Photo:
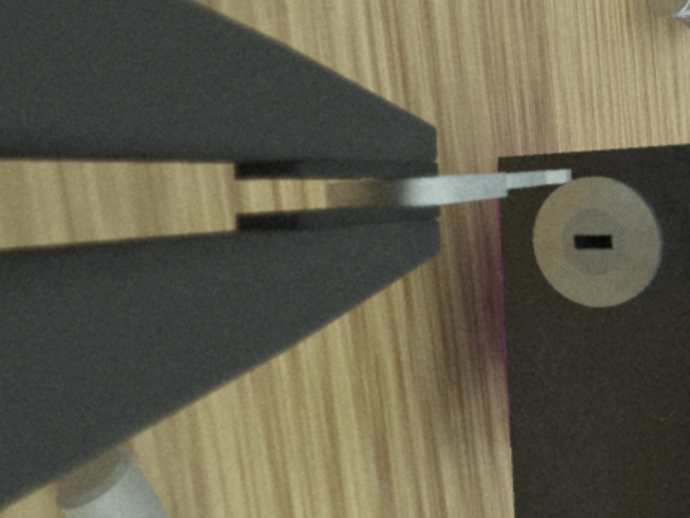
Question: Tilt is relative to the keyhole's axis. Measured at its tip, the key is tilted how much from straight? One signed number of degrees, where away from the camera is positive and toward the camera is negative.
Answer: -5°
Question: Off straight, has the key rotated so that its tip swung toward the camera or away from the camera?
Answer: Toward the camera
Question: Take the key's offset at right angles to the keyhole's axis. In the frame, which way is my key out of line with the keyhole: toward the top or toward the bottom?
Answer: top
